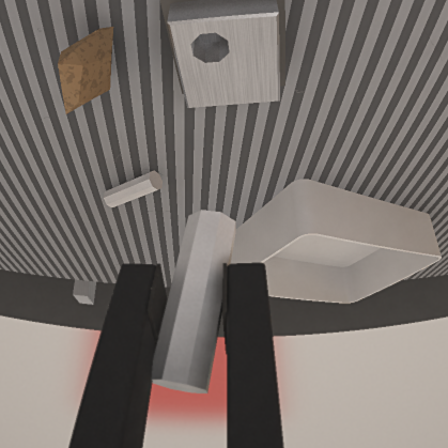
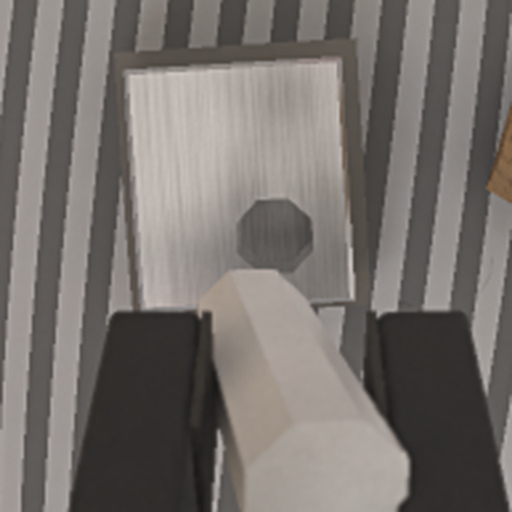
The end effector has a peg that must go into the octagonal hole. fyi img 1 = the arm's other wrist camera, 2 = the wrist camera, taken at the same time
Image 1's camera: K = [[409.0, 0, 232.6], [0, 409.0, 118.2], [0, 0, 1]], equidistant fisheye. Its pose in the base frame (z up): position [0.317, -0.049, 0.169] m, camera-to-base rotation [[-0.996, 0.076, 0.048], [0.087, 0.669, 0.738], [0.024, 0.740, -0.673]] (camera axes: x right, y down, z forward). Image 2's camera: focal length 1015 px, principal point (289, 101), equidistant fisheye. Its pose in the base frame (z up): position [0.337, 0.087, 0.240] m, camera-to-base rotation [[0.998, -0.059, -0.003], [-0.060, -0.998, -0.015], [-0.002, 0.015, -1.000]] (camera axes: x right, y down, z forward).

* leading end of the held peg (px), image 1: (212, 223)
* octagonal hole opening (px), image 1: (210, 48)
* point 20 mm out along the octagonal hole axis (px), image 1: (209, 79)
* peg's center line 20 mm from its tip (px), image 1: (199, 284)
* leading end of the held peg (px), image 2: (252, 321)
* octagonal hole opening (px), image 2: (274, 236)
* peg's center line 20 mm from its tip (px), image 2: (275, 376)
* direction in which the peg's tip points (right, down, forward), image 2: [-0.16, -0.10, 0.98]
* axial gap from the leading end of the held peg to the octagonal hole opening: 81 mm
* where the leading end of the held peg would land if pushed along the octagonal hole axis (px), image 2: (266, 231)
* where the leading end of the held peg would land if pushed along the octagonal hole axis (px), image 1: (214, 50)

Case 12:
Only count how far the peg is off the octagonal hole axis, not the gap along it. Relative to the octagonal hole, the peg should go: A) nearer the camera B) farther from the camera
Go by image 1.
A

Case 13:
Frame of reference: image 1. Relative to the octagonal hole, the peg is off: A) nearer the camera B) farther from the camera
B

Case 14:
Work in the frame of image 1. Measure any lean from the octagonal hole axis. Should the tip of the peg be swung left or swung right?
It should be swung left.

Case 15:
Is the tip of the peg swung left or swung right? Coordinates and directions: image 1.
It's swung right.

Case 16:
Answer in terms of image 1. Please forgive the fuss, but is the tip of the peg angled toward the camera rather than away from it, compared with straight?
No

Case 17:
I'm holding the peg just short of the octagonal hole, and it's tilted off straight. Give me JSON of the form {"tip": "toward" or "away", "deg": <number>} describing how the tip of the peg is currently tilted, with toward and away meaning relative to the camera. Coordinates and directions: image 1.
{"tip": "away", "deg": 4}
